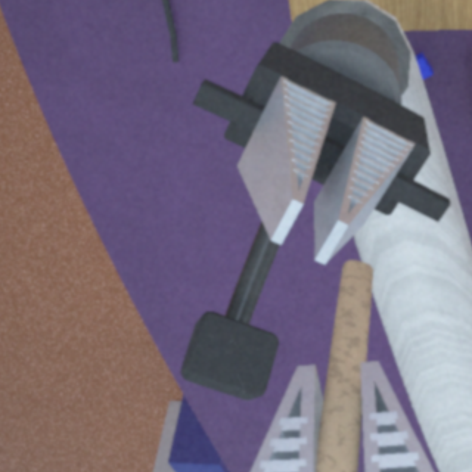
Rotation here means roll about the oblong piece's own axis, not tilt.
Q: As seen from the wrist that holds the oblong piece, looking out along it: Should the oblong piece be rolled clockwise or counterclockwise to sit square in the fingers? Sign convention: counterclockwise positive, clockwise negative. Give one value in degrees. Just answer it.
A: 17

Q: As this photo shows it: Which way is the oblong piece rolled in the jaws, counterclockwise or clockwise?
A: clockwise

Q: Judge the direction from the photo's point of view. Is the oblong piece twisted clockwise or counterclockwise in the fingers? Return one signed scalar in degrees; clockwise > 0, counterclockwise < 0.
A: 17

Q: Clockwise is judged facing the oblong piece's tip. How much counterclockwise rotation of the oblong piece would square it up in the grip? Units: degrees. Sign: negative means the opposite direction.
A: -17
